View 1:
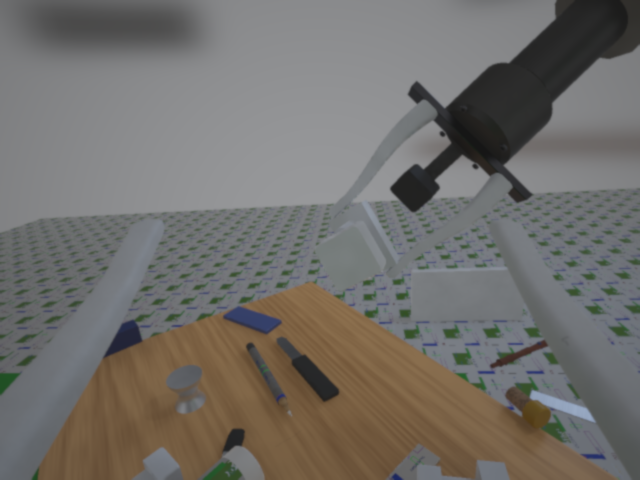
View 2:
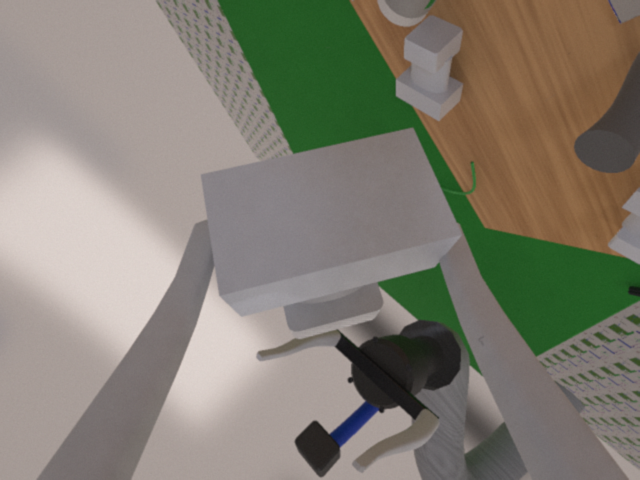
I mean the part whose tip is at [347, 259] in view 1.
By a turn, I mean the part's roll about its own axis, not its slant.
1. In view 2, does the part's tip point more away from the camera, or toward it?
Away
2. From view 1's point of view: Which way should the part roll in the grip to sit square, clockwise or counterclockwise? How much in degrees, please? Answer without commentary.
Counterclockwise, 15°
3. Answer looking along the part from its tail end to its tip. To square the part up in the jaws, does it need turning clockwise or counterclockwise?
Clockwise
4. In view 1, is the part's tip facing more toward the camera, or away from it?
Toward
